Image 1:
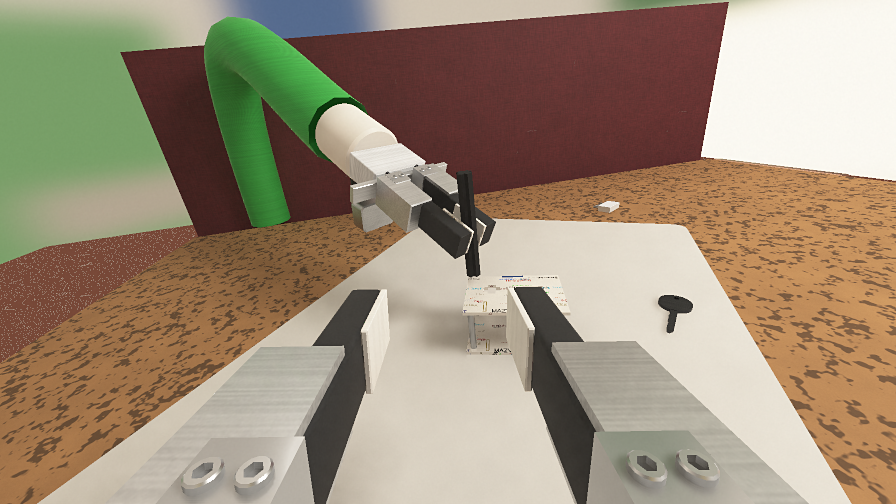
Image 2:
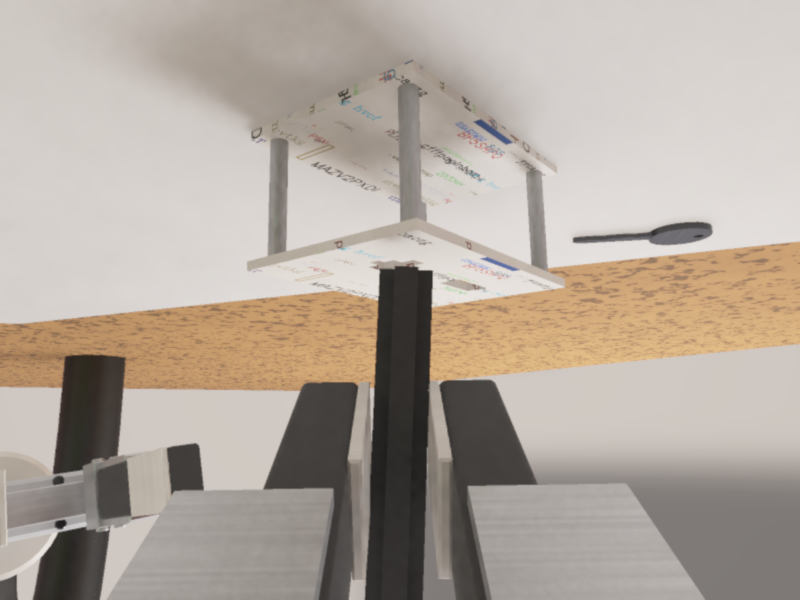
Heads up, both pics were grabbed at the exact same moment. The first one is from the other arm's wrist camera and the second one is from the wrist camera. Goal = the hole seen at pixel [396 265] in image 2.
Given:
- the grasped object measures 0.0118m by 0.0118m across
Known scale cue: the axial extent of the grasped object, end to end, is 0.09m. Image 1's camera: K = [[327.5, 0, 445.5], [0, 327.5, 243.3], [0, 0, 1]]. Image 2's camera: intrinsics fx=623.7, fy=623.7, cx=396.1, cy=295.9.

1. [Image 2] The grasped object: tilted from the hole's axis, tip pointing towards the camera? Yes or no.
Yes
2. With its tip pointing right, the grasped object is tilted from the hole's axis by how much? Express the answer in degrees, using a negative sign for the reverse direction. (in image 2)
3
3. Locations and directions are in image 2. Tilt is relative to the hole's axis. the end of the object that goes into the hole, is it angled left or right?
right
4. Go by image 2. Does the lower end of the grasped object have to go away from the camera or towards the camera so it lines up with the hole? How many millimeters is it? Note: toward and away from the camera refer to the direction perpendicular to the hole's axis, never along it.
21.7 mm away
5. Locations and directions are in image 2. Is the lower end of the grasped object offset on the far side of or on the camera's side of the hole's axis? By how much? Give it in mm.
21.7 mm to the camera's side
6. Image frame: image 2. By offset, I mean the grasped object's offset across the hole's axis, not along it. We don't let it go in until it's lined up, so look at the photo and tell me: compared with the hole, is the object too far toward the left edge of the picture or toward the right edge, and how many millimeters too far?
Toward the right edge, 2.4 mm
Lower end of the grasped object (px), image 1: [473, 273]
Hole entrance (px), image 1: [491, 289]
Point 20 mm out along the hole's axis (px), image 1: [490, 267]
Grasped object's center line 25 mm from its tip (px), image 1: [471, 248]
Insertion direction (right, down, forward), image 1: [0.11, 0.92, 0.38]
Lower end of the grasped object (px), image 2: [406, 271]
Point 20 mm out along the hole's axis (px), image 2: [397, 342]
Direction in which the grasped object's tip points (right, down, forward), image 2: [0.04, -0.99, 0.15]
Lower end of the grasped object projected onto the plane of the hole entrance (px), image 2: [405, 241]
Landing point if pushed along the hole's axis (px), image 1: [474, 280]
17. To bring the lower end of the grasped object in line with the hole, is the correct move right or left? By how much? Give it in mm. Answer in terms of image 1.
14.4 mm right
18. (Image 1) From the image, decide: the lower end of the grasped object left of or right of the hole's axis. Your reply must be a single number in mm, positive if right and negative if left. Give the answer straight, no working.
-14.4
